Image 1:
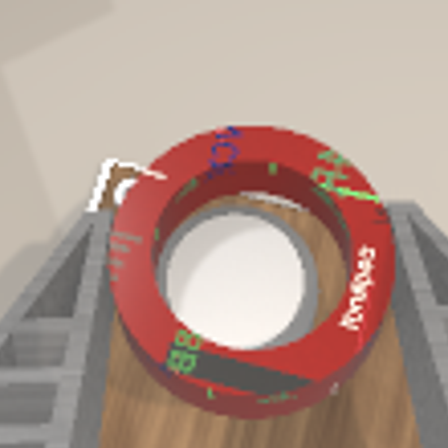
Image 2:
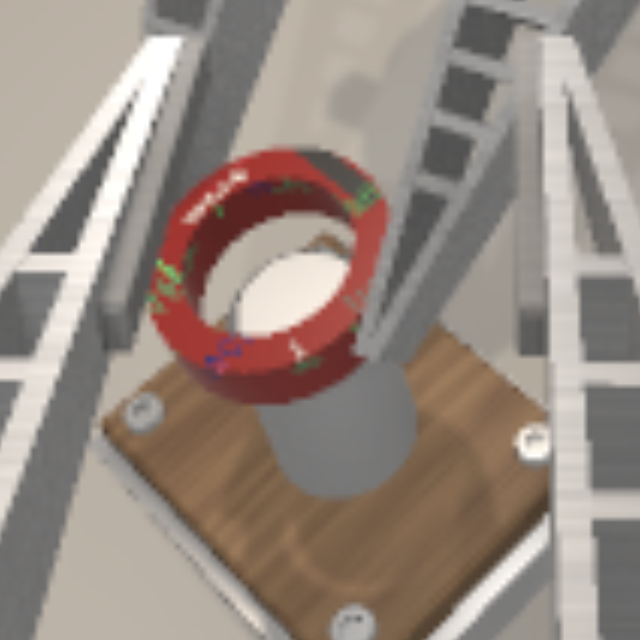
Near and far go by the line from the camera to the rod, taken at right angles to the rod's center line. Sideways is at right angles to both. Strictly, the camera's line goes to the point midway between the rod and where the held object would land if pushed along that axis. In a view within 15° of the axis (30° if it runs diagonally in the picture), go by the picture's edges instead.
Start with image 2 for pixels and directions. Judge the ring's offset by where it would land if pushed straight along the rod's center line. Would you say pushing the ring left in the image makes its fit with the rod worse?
Yes
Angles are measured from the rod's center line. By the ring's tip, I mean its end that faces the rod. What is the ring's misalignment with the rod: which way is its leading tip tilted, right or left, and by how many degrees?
Right, 5 degrees
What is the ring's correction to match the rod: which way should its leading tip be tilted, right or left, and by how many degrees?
Left, 5 degrees
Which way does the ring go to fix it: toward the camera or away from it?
Toward the camera, 2 mm.
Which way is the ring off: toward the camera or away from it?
Away from the camera, 2 mm.
